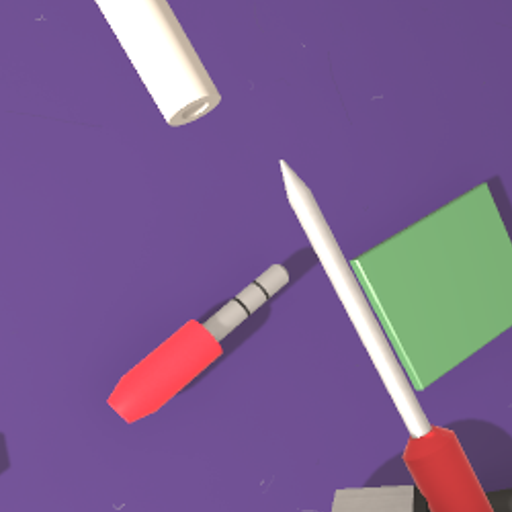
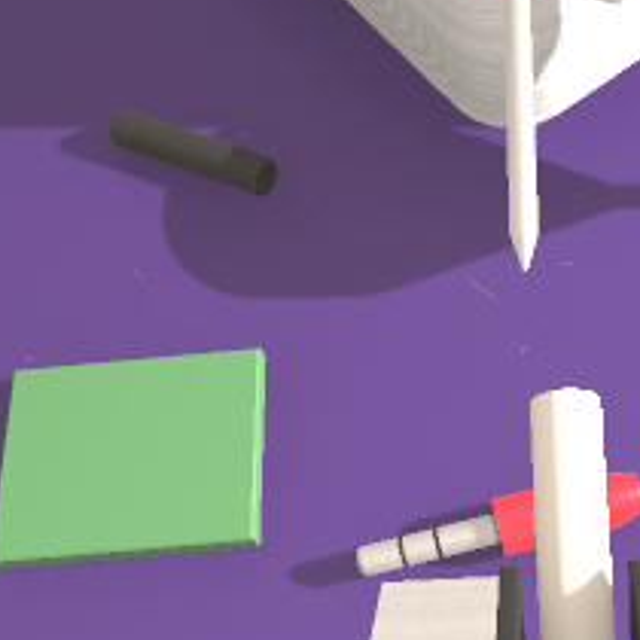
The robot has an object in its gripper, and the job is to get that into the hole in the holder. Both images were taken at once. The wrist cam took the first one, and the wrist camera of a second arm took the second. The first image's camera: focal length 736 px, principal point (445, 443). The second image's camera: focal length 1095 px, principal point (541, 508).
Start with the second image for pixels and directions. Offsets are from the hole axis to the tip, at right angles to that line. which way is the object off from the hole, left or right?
left

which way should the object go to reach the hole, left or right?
right

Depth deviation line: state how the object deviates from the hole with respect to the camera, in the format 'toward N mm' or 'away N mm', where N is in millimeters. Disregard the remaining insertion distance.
toward 7.7 mm

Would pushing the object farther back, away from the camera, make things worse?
No

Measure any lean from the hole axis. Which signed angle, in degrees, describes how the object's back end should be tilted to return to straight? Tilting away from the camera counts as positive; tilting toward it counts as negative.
-4°

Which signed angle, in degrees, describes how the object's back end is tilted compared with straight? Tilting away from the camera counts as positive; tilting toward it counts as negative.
+4°

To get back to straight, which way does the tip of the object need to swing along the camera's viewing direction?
Away from the camera
